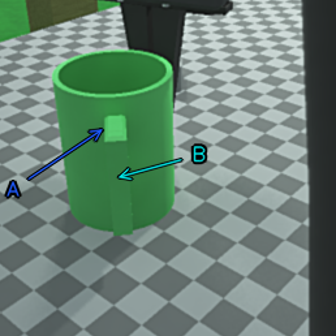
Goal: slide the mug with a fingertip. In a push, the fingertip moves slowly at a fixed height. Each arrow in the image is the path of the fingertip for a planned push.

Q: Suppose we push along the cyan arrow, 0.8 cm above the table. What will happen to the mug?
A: It slides, and turns counterclockwise by about 30° (seen from above).
